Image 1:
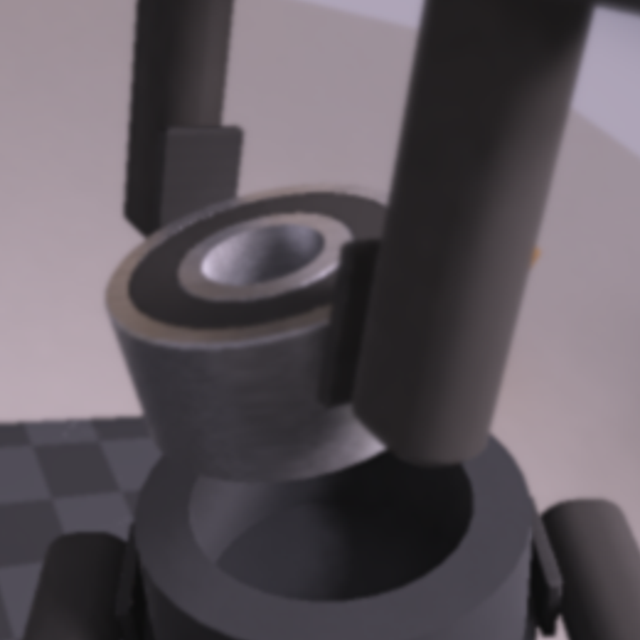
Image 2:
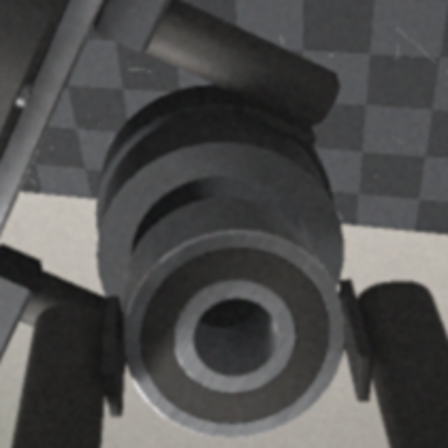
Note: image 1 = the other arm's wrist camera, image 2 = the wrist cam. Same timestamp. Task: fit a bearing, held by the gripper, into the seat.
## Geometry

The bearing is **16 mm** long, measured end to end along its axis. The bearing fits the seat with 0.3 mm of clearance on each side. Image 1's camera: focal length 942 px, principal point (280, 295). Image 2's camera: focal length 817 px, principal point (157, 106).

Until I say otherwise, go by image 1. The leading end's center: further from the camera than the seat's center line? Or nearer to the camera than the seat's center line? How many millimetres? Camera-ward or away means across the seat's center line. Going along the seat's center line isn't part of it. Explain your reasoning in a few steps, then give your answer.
Image 1: leading end at (295, 379), seat at (330, 494)
Image 2: leading end at (222, 293), seat at (220, 258)
Let g be the gap along the axis, d the offset away from image 1's camera, and s the offset to the right in image 1
s ≈ -3.1 mm
In image 1 it looks 12.8 mm out along the axis: 0.76 g + 0.65 d + 0.01 s = 12.8
In image 2 it looks -0.4 mm across the axis (right is positive): 0.84 d - 0.54 s = -0.4
Solving: g = 19.0 mm, d = -2.5 mm
Answer: 2.5 mm nearer

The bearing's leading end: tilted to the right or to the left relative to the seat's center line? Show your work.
Leading end at (295, 379)
10 mm back along its center line: (276, 303)
If it were straight, that would be at (288, 301)
The difference has a component of 12.6 px to the left
At about 9.32 px/mm, that's 12.6 / 9.32 = 1.4 mm
Its tail end leans asin(1.4 / 10) = 8° that way, so its leading end points to the right
Answer: Right
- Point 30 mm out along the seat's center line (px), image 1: (315, 279)
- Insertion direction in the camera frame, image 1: [0.08, 0.88, 0.47]
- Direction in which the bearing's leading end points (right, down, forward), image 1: [0.21, 0.85, 0.47]
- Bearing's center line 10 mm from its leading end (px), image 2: (230, 319)
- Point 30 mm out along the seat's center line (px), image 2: (233, 350)
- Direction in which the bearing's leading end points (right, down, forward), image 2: [-0.04, -0.20, 0.98]
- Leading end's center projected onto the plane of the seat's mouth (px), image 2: (215, 240)
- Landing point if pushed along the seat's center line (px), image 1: (305, 509)

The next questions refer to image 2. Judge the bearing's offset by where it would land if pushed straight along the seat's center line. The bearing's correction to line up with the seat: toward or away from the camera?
Away

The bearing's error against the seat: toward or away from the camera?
Toward
